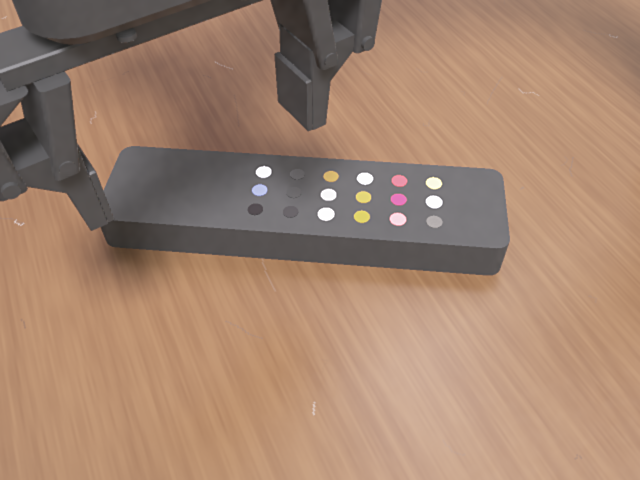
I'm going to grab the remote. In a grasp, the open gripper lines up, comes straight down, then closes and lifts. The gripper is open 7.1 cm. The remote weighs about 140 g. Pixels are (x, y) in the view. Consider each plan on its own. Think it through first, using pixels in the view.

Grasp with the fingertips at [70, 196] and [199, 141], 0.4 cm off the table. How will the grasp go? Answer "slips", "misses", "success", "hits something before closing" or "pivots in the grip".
Way in: clear.
The fingers overlap it by 1.5 cm from their tips.
They meet a corner or a slope.
That's too steep for friction to hold.
Answer: slips

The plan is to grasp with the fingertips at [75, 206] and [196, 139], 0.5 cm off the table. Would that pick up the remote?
Way in: clear.
The fingers overlap it by 1.4 cm from their tips.
They meet a corner or a slope.
That's too steep for friction to hold.
Answer: No.
